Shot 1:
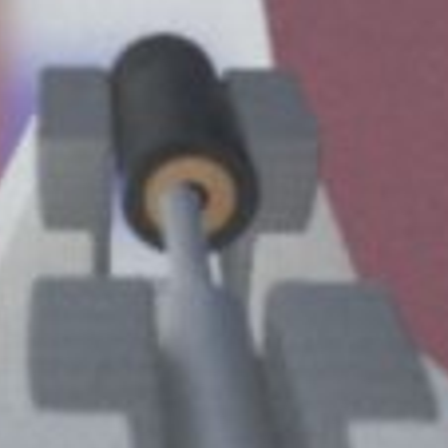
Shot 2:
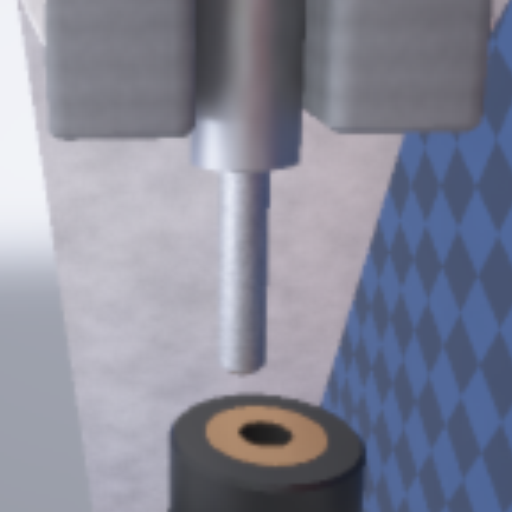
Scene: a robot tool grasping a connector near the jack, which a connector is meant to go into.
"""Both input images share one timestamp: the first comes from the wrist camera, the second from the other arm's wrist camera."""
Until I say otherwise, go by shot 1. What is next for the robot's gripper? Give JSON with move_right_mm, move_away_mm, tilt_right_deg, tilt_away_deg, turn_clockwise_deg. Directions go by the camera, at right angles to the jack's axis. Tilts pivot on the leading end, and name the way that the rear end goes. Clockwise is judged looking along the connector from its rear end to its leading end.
{"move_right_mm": 1.1, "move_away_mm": 3.2, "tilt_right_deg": 2, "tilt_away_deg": -2, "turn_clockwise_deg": 0}
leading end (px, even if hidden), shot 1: (179, 198)
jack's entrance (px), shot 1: (189, 198)
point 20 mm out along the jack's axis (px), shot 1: (219, 323)
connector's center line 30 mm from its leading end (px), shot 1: (218, 447)
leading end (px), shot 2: (241, 367)
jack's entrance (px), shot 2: (265, 434)
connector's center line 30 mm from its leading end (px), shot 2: (246, 3)
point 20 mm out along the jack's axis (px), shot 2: (276, 197)
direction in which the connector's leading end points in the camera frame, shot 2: [0.03, 0.96, 0.26]
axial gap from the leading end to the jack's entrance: 4.6 mm
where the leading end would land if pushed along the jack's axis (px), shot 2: (239, 417)
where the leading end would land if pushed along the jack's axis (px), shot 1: (174, 175)
